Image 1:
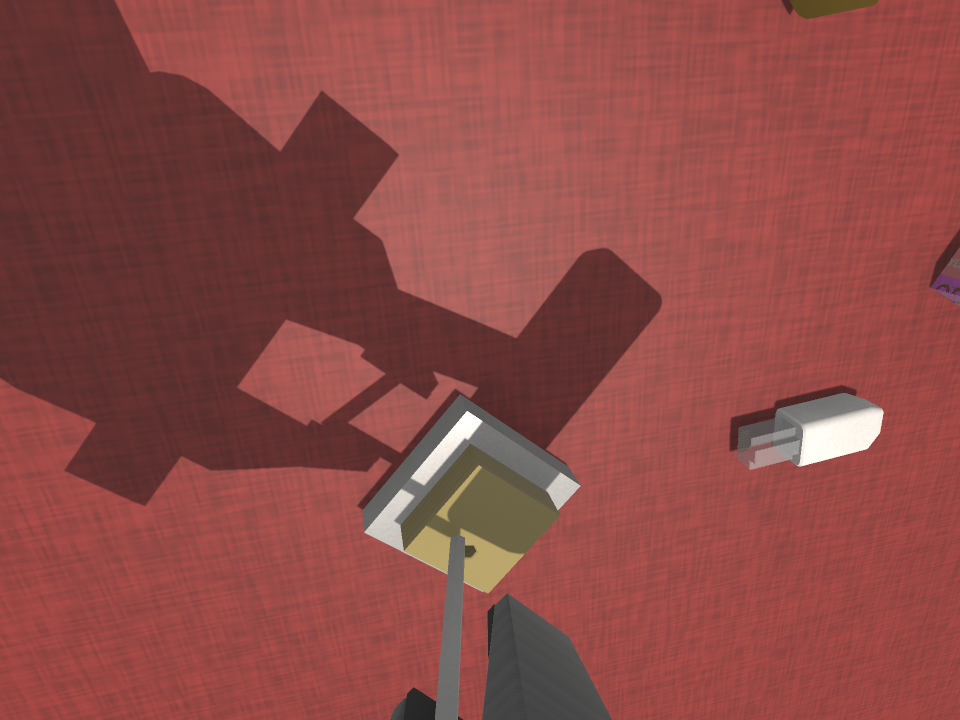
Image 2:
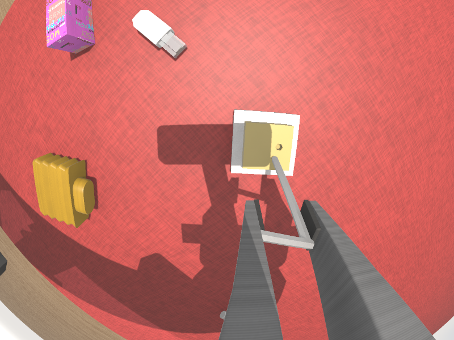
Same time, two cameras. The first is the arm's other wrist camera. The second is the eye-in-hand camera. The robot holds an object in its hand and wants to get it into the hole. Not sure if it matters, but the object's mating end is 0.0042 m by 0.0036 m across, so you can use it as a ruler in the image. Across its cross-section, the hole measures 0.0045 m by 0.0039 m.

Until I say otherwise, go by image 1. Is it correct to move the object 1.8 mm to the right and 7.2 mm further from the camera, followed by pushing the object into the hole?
No. Tilt the object's back end 10° to the right and 10° further from the camera, pivoting on its tip. Twist it 17° anticlockwise, as seen from its back end. Then make that move, and slide it straight in.

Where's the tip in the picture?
[457, 540]

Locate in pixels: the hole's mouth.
[468, 552]

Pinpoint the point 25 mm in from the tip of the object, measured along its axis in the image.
[453, 607]

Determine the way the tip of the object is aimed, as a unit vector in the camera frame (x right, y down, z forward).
[0.00, -0.26, 0.96]

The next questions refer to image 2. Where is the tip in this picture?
[274, 158]

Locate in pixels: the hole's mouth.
[279, 147]

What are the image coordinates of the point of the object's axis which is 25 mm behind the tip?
[283, 181]

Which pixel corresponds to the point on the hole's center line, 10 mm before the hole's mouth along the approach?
[283, 150]

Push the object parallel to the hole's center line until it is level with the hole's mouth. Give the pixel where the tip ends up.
[273, 157]

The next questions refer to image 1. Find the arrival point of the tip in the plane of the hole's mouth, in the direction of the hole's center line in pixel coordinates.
[456, 533]

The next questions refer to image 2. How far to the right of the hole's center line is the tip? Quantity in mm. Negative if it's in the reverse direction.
-3.3

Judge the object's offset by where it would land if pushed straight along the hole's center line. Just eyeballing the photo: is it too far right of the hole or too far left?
It's too far left.
